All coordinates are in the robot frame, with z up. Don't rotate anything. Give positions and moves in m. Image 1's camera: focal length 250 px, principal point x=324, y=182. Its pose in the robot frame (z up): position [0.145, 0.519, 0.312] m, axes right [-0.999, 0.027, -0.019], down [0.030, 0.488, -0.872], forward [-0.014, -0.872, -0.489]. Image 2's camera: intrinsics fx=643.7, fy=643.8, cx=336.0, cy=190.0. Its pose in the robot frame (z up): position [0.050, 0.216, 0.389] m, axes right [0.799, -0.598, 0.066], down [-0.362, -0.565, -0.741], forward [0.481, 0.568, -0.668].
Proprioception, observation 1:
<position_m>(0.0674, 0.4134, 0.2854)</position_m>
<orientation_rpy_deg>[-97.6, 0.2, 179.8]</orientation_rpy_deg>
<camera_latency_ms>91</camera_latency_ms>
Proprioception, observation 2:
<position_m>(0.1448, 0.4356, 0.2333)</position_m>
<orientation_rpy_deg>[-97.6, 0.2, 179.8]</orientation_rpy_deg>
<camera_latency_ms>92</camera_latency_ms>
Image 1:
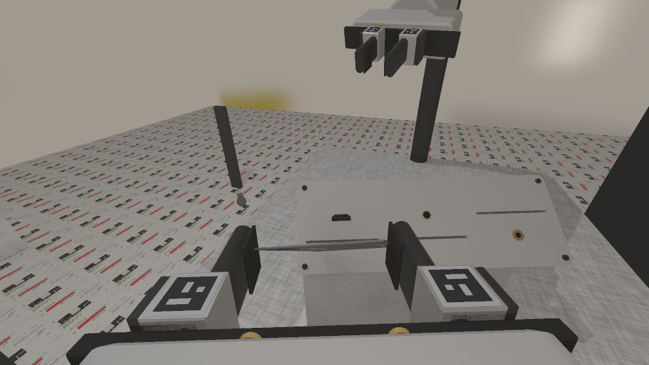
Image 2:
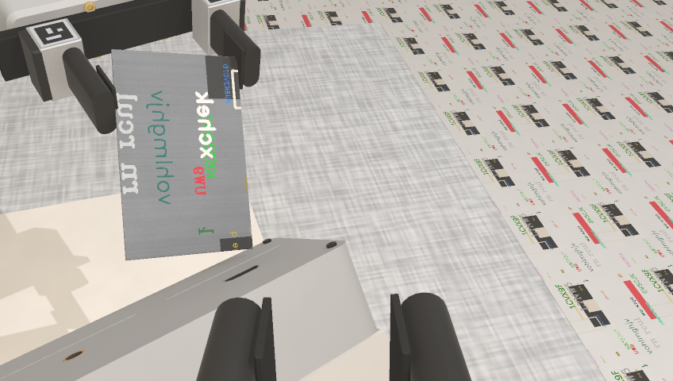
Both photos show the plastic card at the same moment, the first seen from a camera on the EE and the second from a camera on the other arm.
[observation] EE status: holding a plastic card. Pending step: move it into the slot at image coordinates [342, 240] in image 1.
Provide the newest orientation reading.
[-97.6, 0.2, 179.8]

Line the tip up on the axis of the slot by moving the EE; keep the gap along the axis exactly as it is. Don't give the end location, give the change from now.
(0.0089, -0.0054, 0.0045)

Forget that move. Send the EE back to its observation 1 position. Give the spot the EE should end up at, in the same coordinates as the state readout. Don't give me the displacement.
(0.0674, 0.4134, 0.2854)

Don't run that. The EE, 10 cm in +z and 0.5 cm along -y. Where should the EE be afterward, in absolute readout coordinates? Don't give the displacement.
(0.1448, 0.4306, 0.3333)
